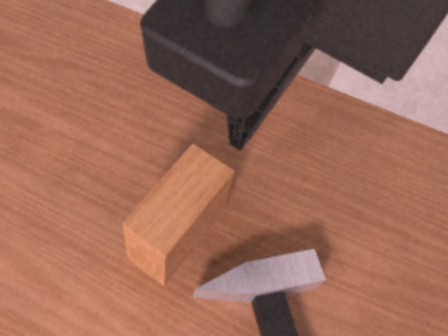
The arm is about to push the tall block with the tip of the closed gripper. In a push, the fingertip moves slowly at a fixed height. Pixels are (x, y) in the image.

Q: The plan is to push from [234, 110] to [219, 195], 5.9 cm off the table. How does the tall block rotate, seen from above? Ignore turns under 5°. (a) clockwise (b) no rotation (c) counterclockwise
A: a

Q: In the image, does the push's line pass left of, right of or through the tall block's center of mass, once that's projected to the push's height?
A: Right of it

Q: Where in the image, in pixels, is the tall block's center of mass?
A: [177, 217]
